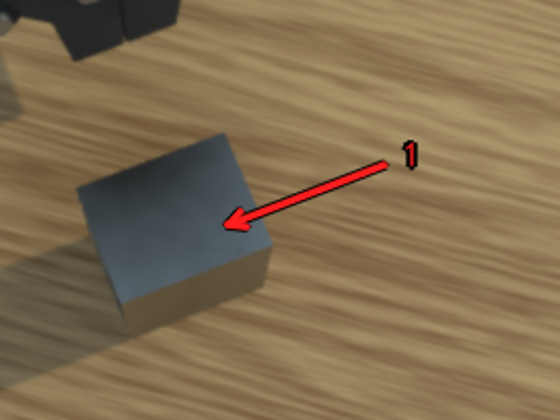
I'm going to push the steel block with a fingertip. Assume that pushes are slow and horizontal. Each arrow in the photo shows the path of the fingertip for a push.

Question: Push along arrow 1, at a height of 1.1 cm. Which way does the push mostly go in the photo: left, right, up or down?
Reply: left

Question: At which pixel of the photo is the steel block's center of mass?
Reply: (175, 241)

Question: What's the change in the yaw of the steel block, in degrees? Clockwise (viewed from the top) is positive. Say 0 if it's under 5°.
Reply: 0
